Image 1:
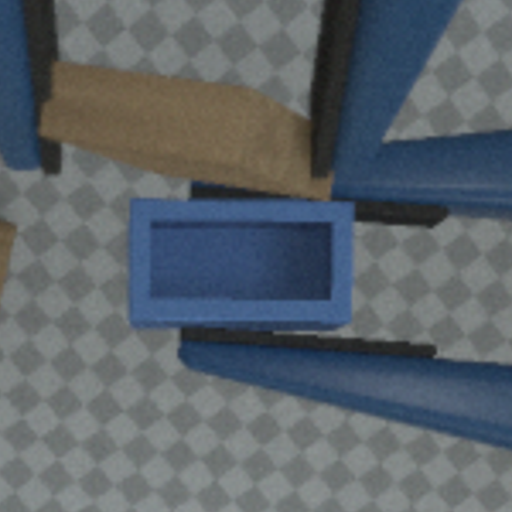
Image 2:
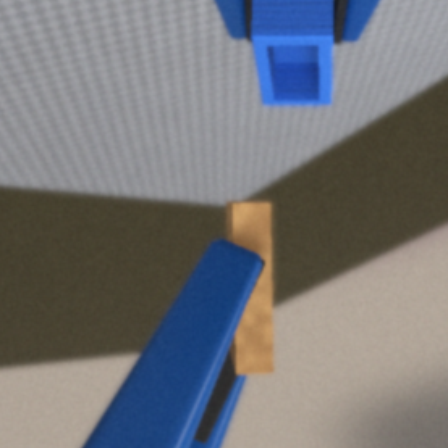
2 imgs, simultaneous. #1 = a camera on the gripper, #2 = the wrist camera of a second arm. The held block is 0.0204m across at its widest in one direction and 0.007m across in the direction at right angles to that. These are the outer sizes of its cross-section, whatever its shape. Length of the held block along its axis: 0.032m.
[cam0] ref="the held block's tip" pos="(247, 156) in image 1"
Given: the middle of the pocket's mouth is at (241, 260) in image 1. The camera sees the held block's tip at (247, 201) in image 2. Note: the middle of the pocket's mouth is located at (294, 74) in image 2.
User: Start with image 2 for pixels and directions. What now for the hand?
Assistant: Swing the held block's back end 3 degrees left and 21 degrees to the near side, pivoting on its tip. Twist it 10 degrees counterclockwise, as seen from its back end. Shift the held block 8.8 mm right and 1.3 mm to the near side. Then guide it straight in.

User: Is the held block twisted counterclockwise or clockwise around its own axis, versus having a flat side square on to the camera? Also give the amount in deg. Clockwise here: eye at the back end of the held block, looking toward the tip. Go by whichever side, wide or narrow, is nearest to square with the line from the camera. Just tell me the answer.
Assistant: clockwise, 5 degrees

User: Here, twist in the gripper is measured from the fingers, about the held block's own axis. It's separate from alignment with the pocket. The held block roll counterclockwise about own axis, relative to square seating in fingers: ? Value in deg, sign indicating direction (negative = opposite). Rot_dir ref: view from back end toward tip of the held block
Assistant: -10
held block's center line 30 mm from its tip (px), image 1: (150, 115)
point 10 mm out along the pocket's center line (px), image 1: (244, 252)
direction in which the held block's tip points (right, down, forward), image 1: [0.34, -0.10, 0.94]
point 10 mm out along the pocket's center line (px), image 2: (293, 119)
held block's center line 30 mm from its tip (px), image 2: (250, 351)
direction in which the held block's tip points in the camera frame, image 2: [-0.02, -1.00, -0.08]
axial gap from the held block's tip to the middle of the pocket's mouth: 27.3 mm
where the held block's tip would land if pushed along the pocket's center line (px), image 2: (251, 76)
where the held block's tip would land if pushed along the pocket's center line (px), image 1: (236, 189)

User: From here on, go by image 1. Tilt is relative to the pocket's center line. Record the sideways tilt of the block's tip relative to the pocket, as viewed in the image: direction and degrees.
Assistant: Right, 21°

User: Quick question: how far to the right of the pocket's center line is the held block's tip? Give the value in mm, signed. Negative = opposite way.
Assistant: -0.6

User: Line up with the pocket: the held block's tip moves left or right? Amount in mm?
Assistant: right, 0.6 mm
